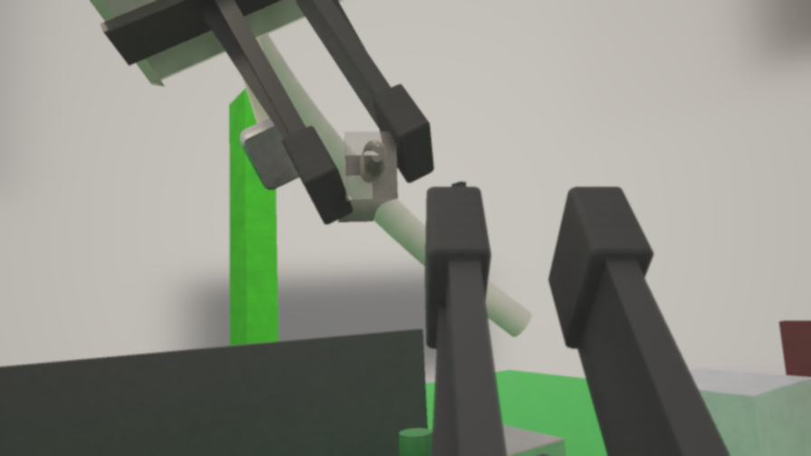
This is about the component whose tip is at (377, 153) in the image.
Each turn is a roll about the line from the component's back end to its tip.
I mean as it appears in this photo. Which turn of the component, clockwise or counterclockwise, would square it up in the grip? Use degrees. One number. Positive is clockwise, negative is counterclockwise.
-26
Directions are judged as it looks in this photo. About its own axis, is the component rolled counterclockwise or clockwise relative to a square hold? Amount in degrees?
Clockwise, 26 degrees
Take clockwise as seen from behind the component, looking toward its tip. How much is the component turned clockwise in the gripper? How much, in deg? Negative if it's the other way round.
-26
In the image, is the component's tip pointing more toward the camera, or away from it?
Toward
